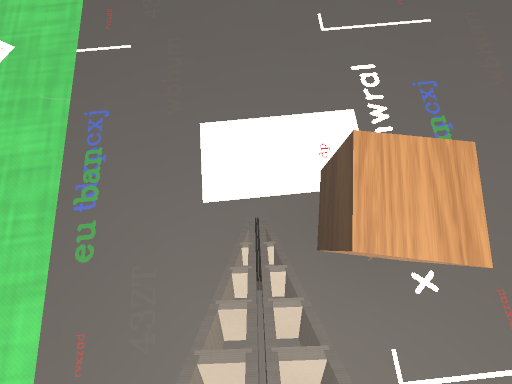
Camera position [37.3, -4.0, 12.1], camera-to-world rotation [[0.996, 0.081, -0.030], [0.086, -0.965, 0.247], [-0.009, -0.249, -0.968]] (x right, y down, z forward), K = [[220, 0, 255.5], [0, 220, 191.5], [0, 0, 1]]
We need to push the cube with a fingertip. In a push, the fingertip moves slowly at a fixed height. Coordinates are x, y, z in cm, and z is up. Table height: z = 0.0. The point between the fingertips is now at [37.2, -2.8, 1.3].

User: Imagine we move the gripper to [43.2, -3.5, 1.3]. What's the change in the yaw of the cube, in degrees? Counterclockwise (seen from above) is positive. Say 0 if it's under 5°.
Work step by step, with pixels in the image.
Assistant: The push goes from [256, 221] to [382, 249].
In the image, it goes mostly right.
The center of mass is at [382, 205]. Projected to the push's height, it's at [372, 209].
The push's line passes below the center of mass.
Pushing right, below the center of mass, turns it counterclockwise.
Answer: 49

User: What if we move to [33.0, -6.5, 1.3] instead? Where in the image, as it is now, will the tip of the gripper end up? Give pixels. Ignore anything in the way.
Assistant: [156, 296]

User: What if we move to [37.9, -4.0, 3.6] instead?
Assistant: [273, 249]
